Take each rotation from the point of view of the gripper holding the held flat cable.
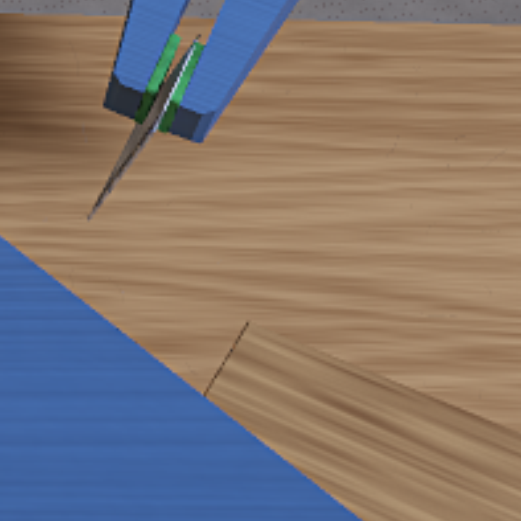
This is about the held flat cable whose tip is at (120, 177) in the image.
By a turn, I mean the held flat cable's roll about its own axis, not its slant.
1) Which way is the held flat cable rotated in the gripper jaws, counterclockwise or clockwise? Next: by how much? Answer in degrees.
counterclockwise, 13°

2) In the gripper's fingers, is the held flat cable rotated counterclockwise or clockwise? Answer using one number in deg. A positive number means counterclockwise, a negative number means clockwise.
13

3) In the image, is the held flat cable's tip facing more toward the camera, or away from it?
toward
